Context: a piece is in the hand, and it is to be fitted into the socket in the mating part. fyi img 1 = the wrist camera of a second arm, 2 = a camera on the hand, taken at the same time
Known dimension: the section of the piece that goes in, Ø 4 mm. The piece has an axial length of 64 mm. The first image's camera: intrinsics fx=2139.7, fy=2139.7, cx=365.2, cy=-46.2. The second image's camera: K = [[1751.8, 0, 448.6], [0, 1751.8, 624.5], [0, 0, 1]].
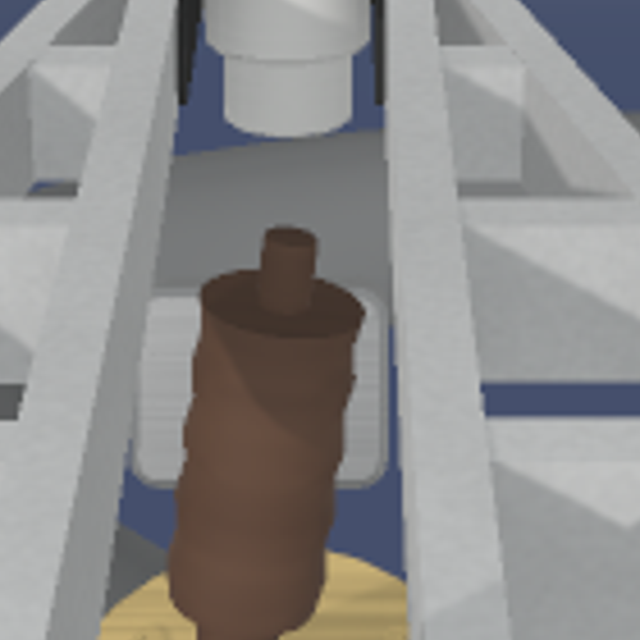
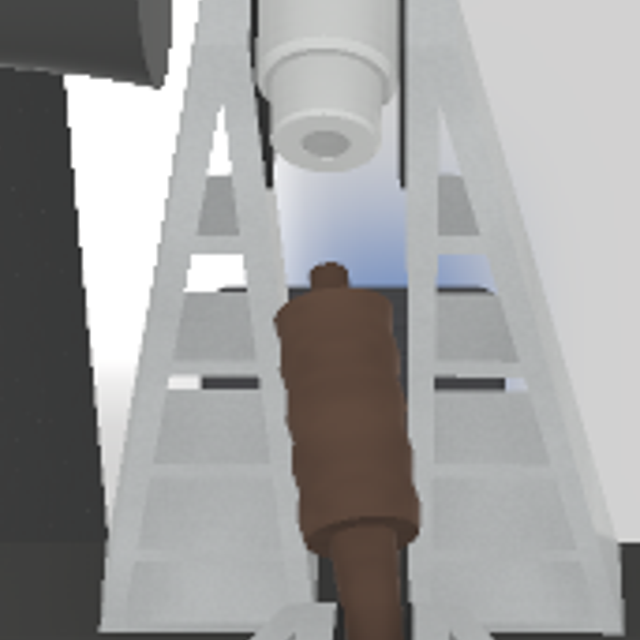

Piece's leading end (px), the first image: (291, 236)
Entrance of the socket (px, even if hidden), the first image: (288, 118)
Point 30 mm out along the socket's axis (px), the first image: (290, 456)
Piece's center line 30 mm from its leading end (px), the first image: (241, 602)
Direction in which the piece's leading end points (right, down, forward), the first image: [0.13, -0.96, -0.24]
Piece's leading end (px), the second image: (328, 271)
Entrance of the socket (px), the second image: (325, 144)
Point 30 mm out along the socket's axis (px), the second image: (320, 441)
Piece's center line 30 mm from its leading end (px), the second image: (363, 543)
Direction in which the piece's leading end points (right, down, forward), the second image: [-0.13, -0.94, 0.30]
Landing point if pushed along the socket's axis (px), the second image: (328, 247)
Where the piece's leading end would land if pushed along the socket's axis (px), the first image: (291, 200)
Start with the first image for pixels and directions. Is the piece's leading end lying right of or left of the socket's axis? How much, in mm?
Right, 0.2 mm
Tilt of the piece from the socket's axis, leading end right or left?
Right
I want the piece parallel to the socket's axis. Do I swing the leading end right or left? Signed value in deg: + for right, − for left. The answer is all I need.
-7.5
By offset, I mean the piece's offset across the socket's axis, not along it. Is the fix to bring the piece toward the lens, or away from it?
Away from the lens, 18.9 mm.
